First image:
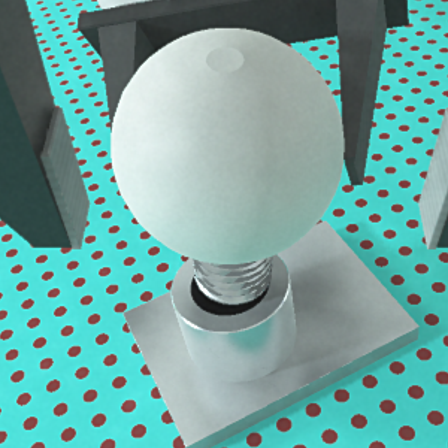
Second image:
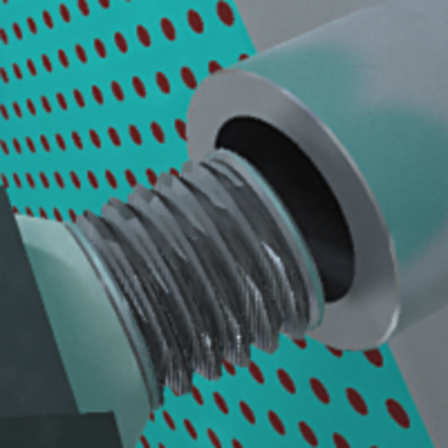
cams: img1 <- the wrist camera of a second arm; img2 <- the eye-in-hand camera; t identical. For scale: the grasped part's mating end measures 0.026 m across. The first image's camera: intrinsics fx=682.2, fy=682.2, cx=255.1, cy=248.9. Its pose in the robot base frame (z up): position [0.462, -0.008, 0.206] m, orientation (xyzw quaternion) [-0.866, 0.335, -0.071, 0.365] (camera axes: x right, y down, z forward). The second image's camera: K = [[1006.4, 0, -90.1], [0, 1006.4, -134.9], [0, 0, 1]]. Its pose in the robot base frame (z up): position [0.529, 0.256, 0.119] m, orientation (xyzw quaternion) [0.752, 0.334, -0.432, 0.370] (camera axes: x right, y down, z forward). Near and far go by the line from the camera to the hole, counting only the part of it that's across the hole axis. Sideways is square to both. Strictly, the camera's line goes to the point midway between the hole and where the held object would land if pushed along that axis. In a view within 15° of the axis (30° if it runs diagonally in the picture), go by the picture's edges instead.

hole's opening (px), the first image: (229, 283)
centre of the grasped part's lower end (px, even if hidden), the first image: (233, 272)
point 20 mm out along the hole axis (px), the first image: (220, 242)
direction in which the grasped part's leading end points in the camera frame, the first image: [-0.01, 0.55, 0.83]
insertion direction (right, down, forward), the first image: [0.12, 0.68, 0.72]
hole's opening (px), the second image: (278, 207)
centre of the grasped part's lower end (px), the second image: (267, 234)
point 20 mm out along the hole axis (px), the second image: (162, 266)
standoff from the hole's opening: 4 mm
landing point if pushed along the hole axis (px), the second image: (288, 223)
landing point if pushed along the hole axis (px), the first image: (235, 279)
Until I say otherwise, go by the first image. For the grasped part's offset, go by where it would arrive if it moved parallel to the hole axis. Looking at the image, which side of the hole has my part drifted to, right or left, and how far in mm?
Right, 2 mm
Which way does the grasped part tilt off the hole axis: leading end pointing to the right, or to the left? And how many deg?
left, 5°
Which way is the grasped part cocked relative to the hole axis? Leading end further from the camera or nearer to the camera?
further
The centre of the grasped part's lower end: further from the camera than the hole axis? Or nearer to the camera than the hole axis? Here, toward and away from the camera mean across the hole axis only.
further
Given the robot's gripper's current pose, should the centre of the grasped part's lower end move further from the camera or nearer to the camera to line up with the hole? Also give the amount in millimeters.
nearer, 1 mm
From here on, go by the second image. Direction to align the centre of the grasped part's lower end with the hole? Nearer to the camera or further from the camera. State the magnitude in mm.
0 mm
